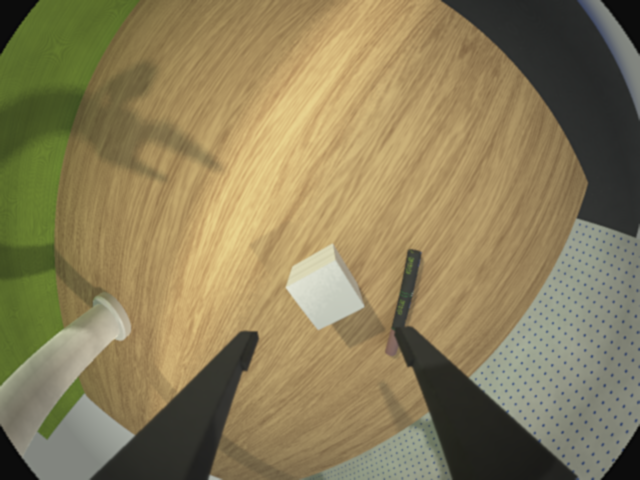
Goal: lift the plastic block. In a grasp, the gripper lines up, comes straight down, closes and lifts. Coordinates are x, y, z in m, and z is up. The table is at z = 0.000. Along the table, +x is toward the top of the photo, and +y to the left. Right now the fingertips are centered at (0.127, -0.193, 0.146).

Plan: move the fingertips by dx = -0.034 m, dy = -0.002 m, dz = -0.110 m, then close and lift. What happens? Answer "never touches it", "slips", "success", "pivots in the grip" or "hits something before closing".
success
